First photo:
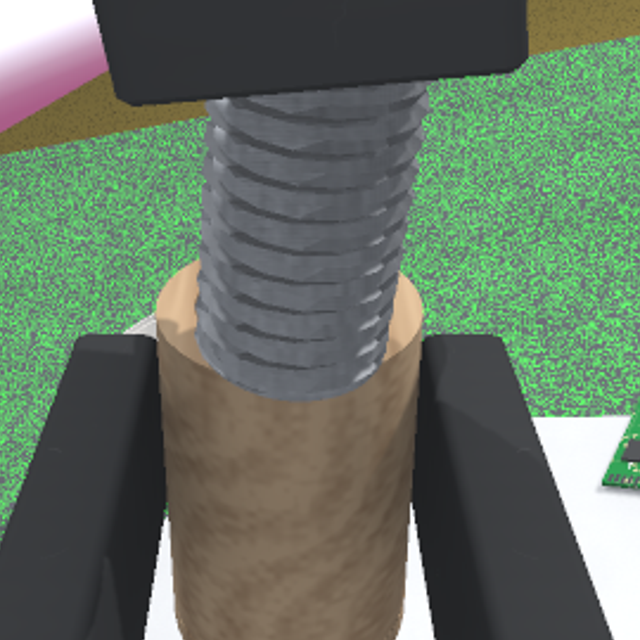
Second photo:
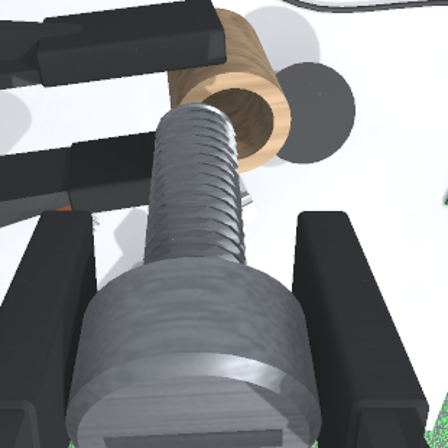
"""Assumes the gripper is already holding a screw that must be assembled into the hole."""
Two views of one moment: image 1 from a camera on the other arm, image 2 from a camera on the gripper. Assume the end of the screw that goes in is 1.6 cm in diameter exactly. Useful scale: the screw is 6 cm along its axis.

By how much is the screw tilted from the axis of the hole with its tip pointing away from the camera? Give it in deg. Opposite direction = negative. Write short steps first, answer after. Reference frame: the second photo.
If it were straight, the screw would be seen about 32° from end-on
It's seen about 37° from end-on
Its back end leans 37 - 32 = 5° further from the camera, so its tip points nearer to the camera
Answer: -5
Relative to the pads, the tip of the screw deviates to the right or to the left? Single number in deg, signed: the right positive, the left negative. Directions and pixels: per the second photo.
0
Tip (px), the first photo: (291, 340)
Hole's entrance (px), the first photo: (289, 302)
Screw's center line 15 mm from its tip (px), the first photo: (308, 182)
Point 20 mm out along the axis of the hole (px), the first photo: (289, 90)
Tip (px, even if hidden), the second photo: (195, 133)
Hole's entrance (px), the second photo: (232, 125)
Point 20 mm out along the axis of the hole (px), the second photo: (248, 185)
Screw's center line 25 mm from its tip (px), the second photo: (195, 225)
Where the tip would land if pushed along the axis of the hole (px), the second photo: (195, 130)
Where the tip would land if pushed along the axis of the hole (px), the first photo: (291, 351)
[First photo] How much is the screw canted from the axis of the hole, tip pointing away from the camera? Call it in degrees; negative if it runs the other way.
+6
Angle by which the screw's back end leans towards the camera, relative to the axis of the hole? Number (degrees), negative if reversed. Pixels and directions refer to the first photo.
+6
